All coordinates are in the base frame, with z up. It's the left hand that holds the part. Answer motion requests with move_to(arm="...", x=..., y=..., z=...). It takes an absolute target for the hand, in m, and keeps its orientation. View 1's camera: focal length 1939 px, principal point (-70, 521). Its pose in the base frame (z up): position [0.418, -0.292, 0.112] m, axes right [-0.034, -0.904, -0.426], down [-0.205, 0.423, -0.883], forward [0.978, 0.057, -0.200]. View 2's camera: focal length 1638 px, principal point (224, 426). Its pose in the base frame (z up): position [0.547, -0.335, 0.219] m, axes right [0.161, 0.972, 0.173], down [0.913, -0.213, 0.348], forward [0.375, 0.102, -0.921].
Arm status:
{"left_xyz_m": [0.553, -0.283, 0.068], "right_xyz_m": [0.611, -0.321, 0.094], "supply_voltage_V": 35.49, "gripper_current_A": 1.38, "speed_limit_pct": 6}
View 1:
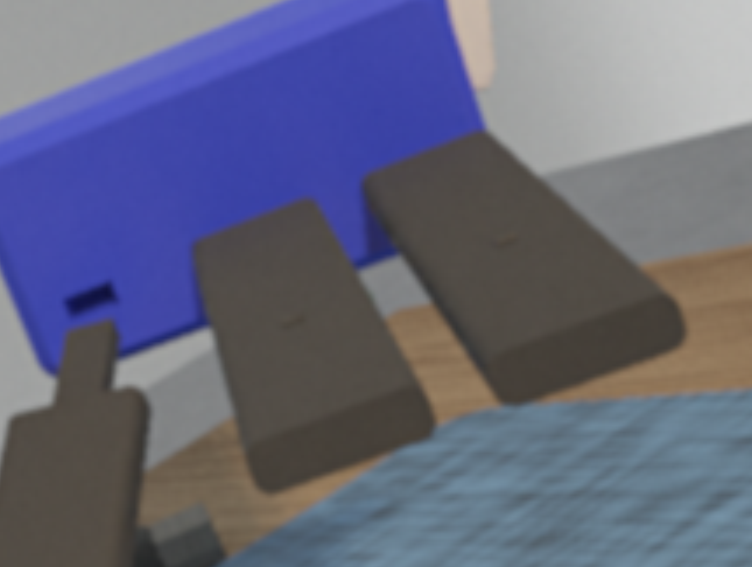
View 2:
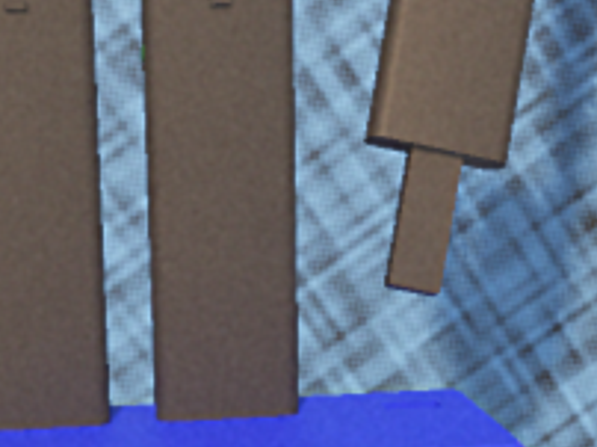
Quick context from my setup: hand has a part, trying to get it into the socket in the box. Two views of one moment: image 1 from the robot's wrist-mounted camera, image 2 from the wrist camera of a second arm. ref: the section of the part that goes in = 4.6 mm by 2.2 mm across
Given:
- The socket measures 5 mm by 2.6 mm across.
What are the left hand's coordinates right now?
[0.553, -0.283, 0.068]

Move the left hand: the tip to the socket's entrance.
move_to(arm="left", x=0.563, y=-0.285, z=0.069)
